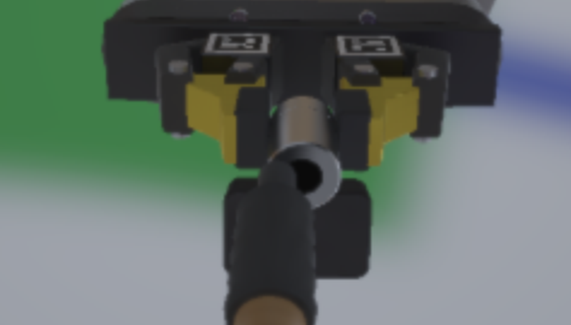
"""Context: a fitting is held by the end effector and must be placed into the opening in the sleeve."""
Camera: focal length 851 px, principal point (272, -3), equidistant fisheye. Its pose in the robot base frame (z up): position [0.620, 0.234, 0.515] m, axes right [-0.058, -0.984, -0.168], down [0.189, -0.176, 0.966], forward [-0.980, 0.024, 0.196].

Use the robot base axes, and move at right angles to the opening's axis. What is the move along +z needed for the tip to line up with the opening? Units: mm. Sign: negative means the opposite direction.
-1

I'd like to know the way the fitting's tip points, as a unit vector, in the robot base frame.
[-1.00, 0.04, -0.05]

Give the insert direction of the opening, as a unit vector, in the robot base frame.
[-1.00, 0.04, -0.06]

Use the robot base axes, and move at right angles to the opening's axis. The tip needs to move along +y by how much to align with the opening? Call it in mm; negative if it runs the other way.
-5

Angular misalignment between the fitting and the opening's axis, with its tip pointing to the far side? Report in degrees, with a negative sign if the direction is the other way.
1.0

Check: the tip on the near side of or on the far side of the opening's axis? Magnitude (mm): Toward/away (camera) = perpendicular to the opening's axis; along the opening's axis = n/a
0 mm

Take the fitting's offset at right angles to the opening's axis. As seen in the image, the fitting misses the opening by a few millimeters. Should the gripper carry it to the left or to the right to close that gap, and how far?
To the right, 5 mm

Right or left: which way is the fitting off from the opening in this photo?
It's off to the left.

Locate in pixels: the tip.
(276, 176)

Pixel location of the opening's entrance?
(302, 176)

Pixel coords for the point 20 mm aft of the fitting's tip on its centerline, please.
(274, 226)

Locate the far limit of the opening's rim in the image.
(302, 194)

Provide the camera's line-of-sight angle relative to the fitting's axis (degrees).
25.9

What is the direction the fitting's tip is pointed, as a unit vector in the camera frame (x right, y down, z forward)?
[0.02, -0.24, 0.97]

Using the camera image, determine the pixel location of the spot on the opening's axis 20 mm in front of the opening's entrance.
(302, 229)

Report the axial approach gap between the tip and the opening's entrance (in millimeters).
0

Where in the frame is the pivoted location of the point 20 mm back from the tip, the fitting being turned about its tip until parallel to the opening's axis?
(273, 228)

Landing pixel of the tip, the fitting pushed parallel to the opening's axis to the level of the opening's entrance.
(276, 175)
